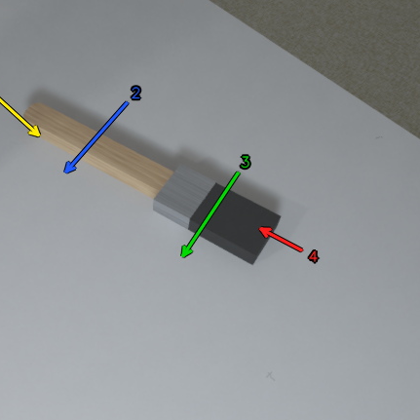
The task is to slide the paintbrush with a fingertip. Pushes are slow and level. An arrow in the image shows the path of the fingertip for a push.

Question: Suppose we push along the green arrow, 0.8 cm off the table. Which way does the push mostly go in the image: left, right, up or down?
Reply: down

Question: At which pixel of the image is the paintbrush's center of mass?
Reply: (155, 181)

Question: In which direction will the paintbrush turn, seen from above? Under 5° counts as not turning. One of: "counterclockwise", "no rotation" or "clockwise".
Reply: clockwise
